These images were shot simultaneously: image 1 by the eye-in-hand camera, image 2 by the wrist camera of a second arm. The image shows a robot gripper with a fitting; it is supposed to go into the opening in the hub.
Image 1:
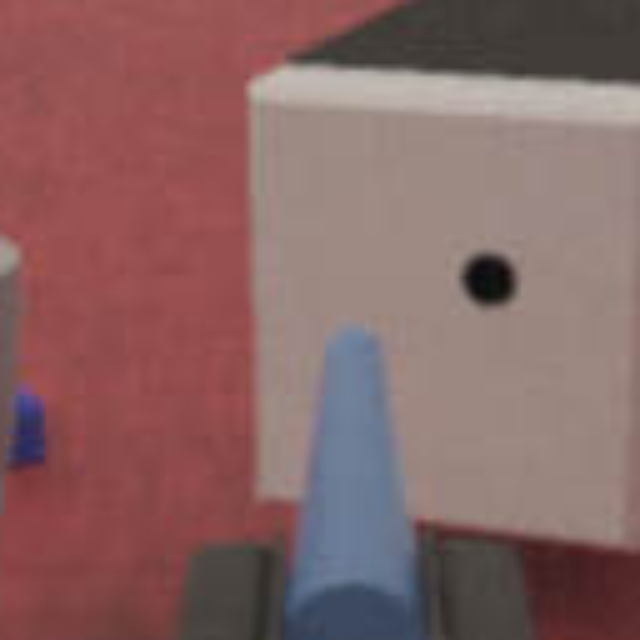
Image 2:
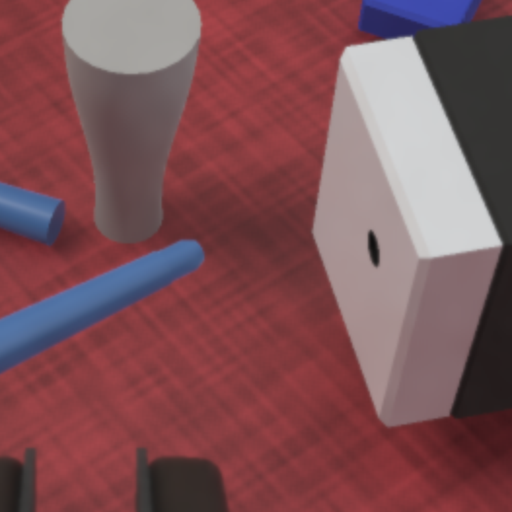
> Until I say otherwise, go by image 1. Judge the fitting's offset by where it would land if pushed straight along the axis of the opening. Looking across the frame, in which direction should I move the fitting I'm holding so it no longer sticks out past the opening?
To the right.
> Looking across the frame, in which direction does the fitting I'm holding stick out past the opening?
To the left.
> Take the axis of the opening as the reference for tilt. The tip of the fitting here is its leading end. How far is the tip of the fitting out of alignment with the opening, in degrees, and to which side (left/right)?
19 degrees, left
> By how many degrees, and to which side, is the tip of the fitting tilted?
19° to the left
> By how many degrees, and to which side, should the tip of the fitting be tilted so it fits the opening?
19° to the right
